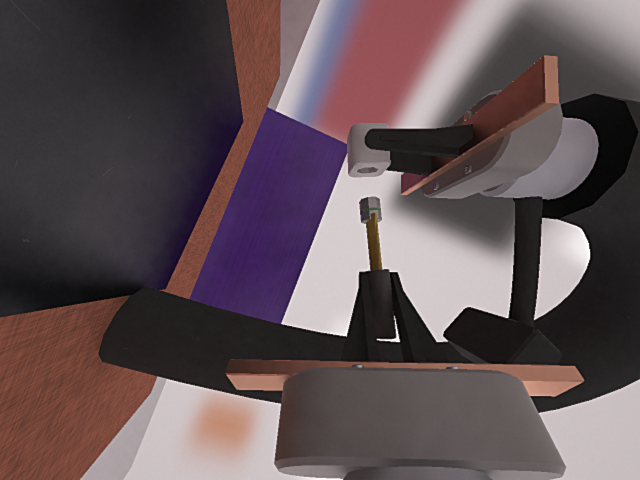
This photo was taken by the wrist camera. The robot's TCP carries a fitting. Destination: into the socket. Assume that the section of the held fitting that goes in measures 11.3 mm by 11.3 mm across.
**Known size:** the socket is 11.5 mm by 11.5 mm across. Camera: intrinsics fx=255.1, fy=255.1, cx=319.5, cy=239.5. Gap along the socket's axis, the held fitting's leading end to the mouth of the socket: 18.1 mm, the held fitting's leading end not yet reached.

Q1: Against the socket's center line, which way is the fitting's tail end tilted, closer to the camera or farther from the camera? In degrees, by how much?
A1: closer, 6°

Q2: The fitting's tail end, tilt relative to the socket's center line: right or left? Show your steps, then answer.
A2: Leading end at (369, 199)
50 mm back along its center line: (377, 285)
If it were straight, that would be at (373, 285)
The difference has a component of 4.1 px right
At about 1.8 px/mm, that's 4.1 / 1.8 = 2.3 mm
Its tail end leans asin(2.3 / 50) = 3° that way, so its leading end points left
Answer: right

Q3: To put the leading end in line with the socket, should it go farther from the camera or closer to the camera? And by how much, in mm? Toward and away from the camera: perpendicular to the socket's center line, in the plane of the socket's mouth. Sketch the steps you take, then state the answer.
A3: Leading end at (369, 199), socket at (367, 170)
Gap along the axis ≈ 18.1 mm
Pushed straight in, it lands at (367, 169)
Its miss has a component of 0.9 px closer to the camera
Scale that way ≈ 0.54 px/mm
Offset = 0.9 / 0.54 = 1.7 mm
Answer: farther, 1.7 mm
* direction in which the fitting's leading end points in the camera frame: [-0.06, -0.98, 0.18]
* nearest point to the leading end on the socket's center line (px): (368, 200)
